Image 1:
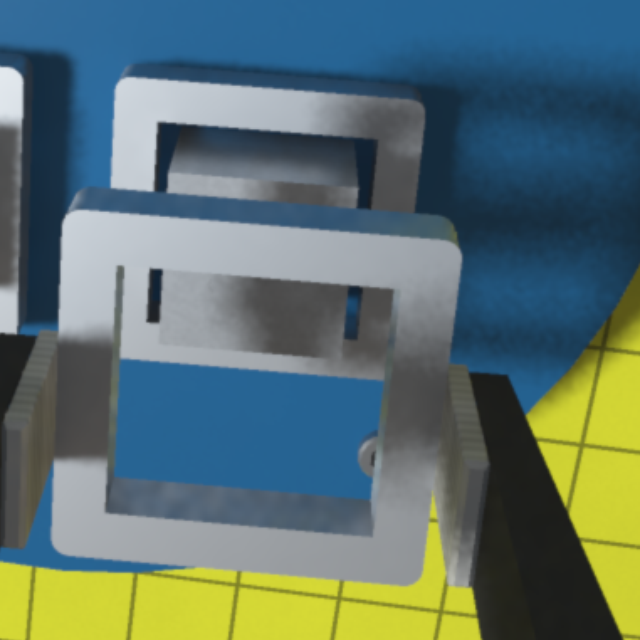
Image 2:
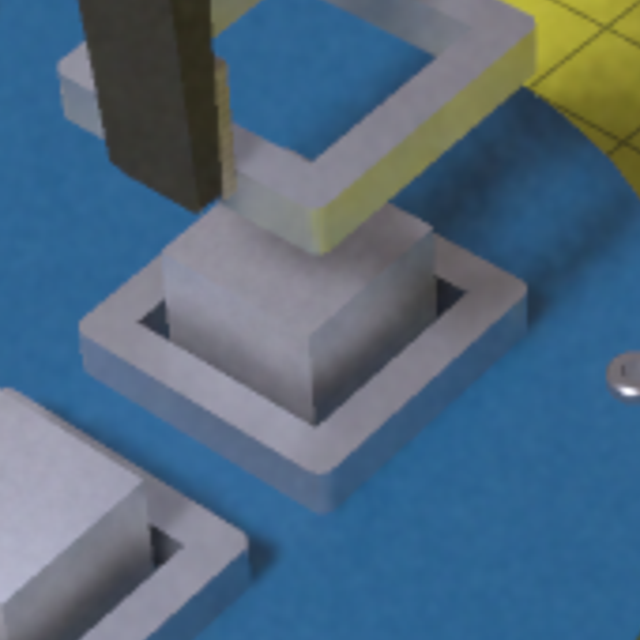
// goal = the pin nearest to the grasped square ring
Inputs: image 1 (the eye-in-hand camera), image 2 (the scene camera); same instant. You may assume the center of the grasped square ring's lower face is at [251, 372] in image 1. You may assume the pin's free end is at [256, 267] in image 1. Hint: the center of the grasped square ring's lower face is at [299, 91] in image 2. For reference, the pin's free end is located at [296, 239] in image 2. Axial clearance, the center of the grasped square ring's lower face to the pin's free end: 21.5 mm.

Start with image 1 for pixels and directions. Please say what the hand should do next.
It's lined up and straight, so guide it straight on.
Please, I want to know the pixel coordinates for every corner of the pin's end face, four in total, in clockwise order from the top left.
[168, 172], [358, 187], [341, 359], [158, 344]
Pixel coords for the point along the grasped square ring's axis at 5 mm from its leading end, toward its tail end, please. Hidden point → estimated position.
[248, 397]
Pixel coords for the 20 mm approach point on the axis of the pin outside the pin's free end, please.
[248, 350]
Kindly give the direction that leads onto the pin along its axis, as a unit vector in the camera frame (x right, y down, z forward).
[0.05, -0.30, 0.95]
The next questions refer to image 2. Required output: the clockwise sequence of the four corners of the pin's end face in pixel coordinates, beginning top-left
[160, 251], [285, 147], [433, 227], [308, 336]
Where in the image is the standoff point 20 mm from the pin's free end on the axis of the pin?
[285, 98]
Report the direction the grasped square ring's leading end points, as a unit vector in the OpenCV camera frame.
[0.11, 0.77, 0.63]
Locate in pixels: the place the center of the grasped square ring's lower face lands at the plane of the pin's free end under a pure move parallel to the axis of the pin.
[310, 243]
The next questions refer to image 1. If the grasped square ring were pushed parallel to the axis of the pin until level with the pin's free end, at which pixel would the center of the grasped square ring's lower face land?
[259, 281]
